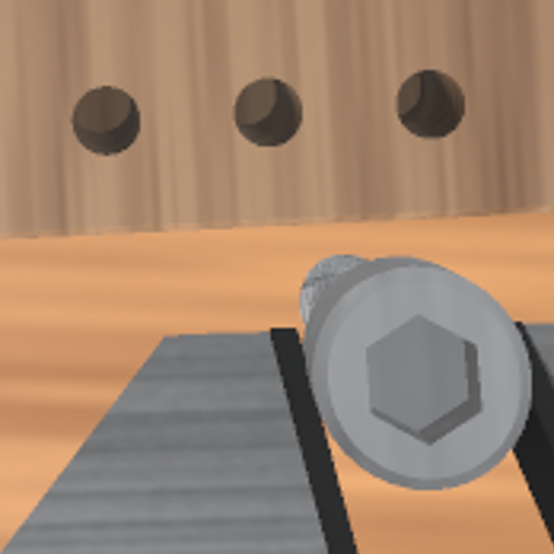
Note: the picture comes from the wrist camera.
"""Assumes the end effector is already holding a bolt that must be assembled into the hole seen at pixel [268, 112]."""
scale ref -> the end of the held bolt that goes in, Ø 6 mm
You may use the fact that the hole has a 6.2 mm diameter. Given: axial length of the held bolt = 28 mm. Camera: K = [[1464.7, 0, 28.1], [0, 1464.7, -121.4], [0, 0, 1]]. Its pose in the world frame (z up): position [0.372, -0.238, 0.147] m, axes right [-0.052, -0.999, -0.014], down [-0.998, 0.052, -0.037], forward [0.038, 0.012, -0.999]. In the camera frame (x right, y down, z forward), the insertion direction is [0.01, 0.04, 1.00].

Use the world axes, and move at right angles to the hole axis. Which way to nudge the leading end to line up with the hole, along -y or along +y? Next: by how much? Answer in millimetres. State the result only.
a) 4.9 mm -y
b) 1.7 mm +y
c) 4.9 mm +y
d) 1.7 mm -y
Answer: d
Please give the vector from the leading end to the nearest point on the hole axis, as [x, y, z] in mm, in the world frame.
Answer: [6.5, -1.7, 0.0]
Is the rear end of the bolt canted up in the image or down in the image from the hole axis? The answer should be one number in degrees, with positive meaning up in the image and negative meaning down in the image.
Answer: 7.5
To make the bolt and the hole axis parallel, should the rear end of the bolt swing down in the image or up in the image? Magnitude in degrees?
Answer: 7.5 deg down
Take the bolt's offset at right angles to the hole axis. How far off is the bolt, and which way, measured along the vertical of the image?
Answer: 6.6 mm toward the bottom
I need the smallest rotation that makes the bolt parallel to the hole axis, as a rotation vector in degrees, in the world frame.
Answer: [4, -8, 0]
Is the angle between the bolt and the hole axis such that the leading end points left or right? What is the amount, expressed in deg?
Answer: 4.7 deg right
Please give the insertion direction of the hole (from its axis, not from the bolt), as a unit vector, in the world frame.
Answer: [0.00, 0.00, -1.00]
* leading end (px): (346, 302)
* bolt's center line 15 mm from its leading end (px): (380, 336)
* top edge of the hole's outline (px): (268, 78)
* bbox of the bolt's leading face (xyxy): [299, 254, 394, 350]
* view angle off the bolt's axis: 8.9 deg
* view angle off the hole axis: 10.8 deg
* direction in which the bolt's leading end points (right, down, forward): [0.10, 0.17, 0.98]
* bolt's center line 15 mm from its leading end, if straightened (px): (405, 375)
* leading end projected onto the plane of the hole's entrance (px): (253, 186)
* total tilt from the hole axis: 8.9 deg
